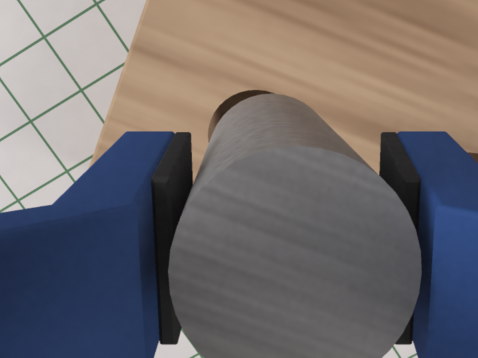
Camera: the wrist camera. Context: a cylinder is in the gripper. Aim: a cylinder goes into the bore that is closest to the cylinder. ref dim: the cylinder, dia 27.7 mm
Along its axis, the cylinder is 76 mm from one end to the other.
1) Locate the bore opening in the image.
(256, 136)
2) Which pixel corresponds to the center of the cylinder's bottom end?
(271, 155)
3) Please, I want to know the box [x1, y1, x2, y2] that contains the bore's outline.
[208, 89, 304, 181]
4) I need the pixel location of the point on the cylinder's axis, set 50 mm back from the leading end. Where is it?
(283, 212)
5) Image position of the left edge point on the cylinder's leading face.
(208, 149)
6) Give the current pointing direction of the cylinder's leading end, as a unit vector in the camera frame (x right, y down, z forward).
[-0.06, -0.08, 1.00]
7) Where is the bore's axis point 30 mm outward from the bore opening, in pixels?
(250, 173)
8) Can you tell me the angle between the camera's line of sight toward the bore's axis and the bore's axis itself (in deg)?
18°
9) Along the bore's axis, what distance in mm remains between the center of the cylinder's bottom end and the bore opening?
46.4 mm
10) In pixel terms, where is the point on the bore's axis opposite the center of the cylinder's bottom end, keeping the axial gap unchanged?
(247, 199)
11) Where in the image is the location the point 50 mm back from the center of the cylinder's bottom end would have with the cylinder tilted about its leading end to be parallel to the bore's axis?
(263, 267)
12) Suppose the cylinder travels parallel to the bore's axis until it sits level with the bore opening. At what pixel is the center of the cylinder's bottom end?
(274, 102)
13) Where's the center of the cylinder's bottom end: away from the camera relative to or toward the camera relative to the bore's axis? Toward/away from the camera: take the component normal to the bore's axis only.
toward
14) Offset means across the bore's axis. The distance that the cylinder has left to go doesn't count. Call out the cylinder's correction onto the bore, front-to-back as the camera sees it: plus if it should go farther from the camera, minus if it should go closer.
+10.8 mm
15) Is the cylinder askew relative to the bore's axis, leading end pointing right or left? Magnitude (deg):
left, 2°
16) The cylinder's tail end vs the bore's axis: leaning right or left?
right
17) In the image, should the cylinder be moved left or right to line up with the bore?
Left
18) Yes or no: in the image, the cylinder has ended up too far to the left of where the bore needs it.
No
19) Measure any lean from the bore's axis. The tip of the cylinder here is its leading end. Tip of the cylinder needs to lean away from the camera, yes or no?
No
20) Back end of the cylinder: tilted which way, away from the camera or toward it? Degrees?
Toward the camera, 10°
